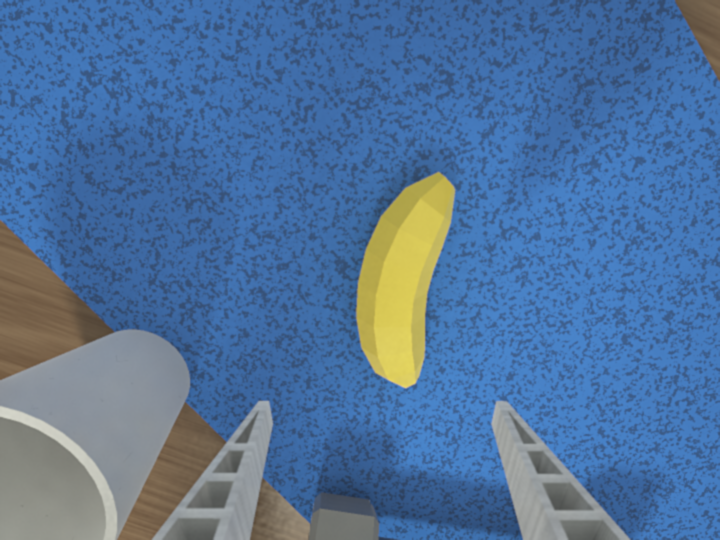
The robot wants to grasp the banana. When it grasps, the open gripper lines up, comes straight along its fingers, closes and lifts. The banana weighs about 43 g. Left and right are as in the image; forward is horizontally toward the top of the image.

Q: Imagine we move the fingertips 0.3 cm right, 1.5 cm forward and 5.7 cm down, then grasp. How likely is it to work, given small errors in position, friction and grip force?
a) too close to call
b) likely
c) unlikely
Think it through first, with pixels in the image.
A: Open fingertips: (305, 309) and (465, 308)
Their height above the table: 1.0 cm
Way in: clear.
The fingers overlap it by 1.8 cm from their tips.
Width at the pads: 3.0 cm
Once gripped, the pads press on it head-on.
Weight: about 43 g
Center of mass: (400, 288)
The pads can hold that.
Answer: b

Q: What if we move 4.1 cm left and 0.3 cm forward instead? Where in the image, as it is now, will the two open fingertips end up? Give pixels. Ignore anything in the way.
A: (145, 403) and (367, 403)

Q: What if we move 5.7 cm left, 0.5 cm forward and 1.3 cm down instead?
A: (117, 376) and (320, 376)

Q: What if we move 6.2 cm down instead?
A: (300, 334) and (453, 334)

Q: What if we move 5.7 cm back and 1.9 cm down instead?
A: (289, 509) and (467, 510)

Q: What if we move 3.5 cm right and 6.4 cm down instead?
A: (375, 333) and (527, 333)

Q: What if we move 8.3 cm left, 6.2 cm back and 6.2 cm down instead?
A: (143, 445) and (283, 445)

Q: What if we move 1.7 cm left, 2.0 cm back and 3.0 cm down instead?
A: (248, 413) and (425, 413)
